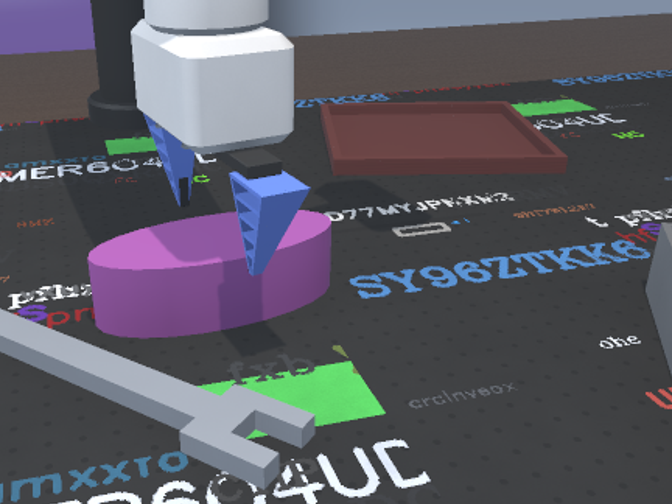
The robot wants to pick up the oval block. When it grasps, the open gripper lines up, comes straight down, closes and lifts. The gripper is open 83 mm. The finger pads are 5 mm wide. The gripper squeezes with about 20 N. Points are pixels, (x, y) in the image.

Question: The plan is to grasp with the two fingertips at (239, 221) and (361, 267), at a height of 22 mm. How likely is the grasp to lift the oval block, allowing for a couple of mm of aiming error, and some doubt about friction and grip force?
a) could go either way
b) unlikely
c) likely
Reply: a
